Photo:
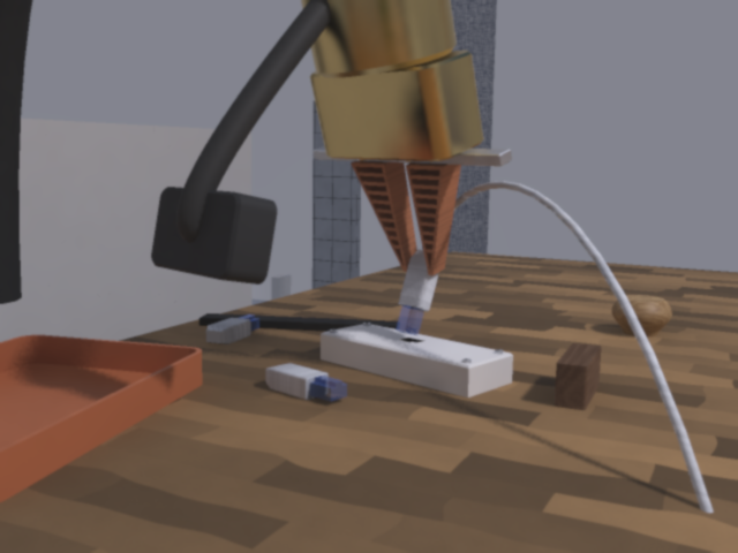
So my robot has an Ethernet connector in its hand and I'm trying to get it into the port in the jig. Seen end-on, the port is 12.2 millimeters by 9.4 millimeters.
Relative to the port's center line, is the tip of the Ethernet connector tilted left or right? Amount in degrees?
Left, 13 deg

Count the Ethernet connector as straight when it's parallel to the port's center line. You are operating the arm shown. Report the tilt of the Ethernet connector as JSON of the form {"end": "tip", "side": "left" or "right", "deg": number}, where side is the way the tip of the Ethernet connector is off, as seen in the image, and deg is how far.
{"end": "tip", "side": "left", "deg": 13}

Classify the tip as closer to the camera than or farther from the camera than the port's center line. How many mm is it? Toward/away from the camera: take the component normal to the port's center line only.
Can't tell exactly from this view: probably between 5.0 mm closer and 7.0 mm farther. A closer look or another angle would help.

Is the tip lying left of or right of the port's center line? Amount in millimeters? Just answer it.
Left, 3.4 mm

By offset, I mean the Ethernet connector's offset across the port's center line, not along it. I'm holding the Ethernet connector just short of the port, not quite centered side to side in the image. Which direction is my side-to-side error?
Leftward.

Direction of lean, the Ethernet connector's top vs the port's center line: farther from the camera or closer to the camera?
Farther

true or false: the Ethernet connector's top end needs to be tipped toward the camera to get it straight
true

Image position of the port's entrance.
(412, 340)

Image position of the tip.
(406, 333)

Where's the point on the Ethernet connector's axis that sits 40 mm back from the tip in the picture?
(424, 266)

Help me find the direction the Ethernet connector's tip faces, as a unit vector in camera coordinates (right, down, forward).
[-0.26, 0.96, -0.12]

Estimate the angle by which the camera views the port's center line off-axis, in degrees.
77 deg

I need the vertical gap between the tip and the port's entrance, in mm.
4.1 mm

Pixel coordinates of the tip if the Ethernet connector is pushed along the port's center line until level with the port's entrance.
(406, 340)

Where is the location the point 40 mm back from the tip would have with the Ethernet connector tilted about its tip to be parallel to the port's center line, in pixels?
(408, 263)
